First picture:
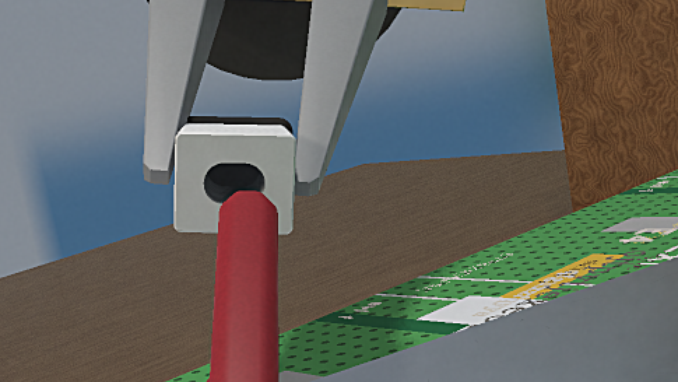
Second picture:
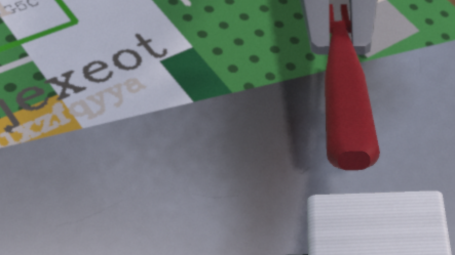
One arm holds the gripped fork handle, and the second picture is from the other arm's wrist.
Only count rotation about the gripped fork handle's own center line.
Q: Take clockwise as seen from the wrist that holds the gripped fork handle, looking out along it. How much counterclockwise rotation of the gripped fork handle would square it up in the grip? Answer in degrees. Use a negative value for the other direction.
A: 1
